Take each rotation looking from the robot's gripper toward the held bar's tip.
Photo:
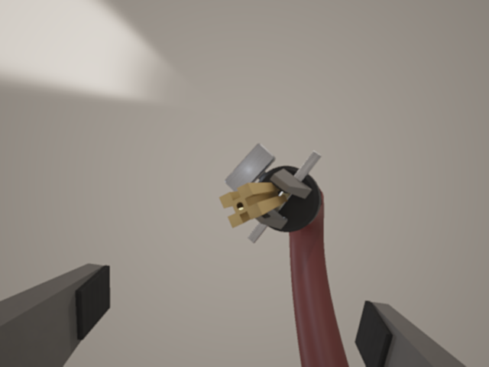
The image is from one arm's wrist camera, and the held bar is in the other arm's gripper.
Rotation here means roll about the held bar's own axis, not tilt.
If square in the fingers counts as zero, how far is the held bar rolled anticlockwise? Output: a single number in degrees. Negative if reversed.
27

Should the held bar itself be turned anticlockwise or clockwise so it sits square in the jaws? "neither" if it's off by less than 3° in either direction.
clockwise
